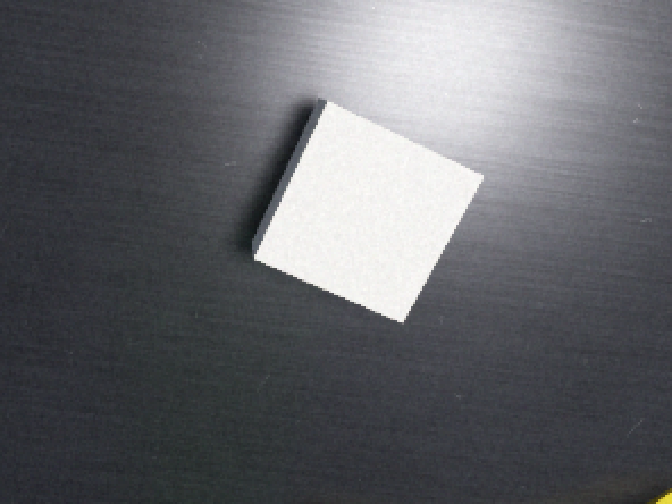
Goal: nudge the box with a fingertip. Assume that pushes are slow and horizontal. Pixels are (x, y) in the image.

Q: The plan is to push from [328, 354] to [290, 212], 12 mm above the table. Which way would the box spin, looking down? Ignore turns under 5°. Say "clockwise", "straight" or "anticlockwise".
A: clockwise
